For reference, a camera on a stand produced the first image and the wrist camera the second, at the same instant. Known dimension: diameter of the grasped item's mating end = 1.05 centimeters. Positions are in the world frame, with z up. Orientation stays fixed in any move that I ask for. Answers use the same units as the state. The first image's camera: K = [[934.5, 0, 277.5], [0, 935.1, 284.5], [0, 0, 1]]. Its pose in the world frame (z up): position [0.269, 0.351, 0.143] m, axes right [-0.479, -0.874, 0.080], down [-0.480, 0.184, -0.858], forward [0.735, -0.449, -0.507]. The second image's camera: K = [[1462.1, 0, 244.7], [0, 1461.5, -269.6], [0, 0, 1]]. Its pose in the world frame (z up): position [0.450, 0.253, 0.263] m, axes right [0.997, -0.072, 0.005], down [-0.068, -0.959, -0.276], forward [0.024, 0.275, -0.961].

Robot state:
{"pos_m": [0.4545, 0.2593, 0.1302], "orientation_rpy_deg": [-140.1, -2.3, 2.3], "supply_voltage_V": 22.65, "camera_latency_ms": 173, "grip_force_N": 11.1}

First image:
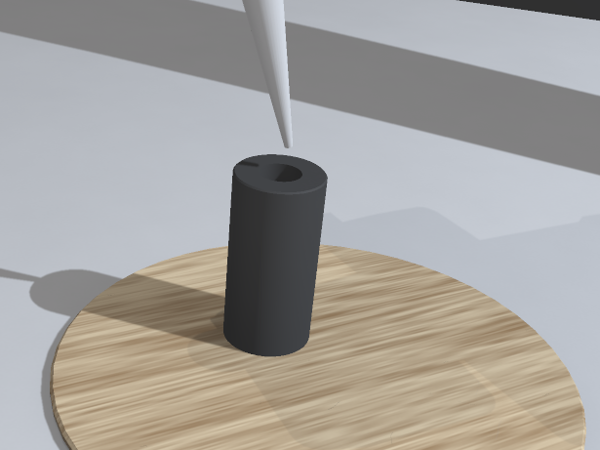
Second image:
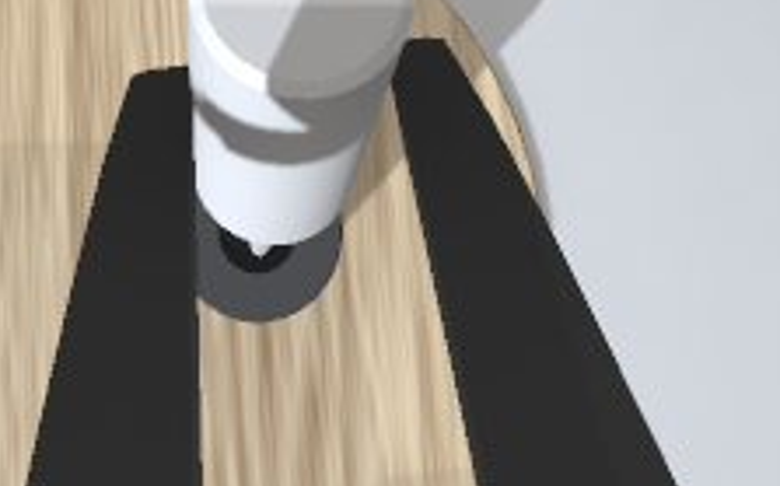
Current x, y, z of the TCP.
[0.4545, 0.2593, 0.1302]
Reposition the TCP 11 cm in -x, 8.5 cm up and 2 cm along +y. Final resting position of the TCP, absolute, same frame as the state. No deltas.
[0.3445, 0.2793, 0.2152]
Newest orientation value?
[-140.1, -2.3, 2.3]
